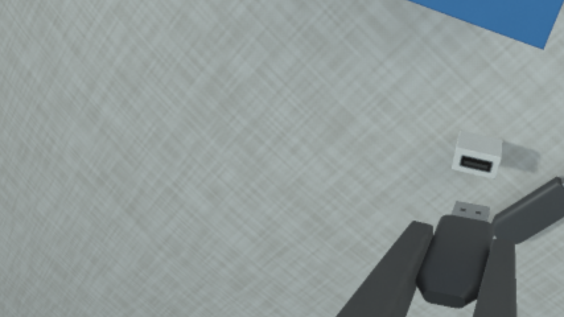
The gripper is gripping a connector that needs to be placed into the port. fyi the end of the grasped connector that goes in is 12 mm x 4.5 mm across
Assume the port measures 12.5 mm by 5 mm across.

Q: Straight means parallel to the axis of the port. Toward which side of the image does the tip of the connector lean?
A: Right
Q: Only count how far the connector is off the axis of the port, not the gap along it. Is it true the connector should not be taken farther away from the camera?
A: No
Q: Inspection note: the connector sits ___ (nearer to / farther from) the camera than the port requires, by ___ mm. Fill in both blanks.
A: Nearer to, 2.9 mm
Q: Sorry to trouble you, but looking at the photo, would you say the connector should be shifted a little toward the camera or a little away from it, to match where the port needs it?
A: away
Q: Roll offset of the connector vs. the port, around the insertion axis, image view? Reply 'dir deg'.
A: ccw 6
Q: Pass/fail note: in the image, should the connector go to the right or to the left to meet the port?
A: To the left
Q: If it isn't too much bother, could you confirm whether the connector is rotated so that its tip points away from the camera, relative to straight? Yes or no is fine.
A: Yes
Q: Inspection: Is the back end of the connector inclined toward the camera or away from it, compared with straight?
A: The back end is inclined 7° toward the camera.
